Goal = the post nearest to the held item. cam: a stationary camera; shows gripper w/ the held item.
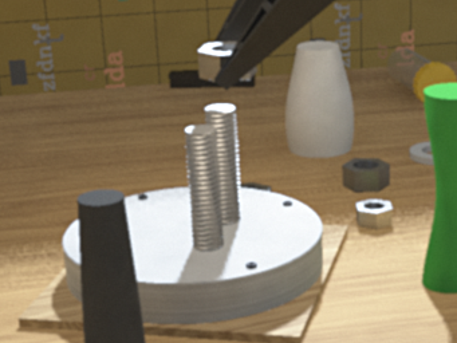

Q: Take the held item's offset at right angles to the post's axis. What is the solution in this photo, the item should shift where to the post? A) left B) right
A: A
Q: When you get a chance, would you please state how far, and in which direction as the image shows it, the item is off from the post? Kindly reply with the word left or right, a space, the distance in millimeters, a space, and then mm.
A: right 5.1 mm
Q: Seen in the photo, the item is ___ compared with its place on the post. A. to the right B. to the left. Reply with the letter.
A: A
